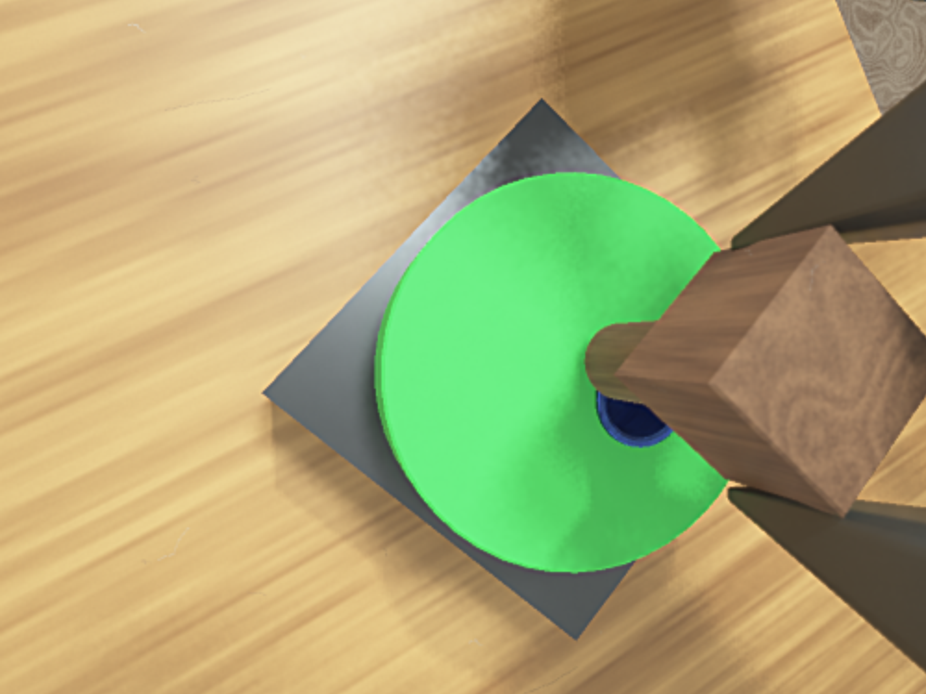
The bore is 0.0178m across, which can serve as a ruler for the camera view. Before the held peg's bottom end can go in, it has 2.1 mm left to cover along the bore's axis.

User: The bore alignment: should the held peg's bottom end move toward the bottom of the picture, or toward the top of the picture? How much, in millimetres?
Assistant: 8.7 mm down
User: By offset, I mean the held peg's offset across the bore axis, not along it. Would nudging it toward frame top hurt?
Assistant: Yes
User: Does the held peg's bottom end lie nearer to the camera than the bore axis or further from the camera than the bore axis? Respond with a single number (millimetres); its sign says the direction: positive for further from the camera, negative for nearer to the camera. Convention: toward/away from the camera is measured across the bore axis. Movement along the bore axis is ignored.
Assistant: -7.7
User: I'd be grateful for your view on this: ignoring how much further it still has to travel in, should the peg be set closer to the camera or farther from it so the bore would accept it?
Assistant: farther
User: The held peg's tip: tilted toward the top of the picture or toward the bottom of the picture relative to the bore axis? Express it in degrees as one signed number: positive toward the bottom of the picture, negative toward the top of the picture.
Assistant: -1
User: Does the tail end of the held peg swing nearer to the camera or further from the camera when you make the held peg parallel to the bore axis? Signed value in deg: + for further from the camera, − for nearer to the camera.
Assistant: -1
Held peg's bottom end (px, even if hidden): (617,360)
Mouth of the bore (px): (643,400)
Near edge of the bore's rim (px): (607,398)
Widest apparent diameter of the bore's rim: 76 px
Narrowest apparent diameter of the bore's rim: 69 px
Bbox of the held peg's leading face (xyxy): [588, 329, 646, 392]
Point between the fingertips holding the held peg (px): (734,368)
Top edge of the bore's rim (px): (645,362)
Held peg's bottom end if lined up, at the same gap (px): (646,400)
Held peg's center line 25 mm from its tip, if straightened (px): (664,360)
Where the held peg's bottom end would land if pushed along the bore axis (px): (614,360)
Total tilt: 2°
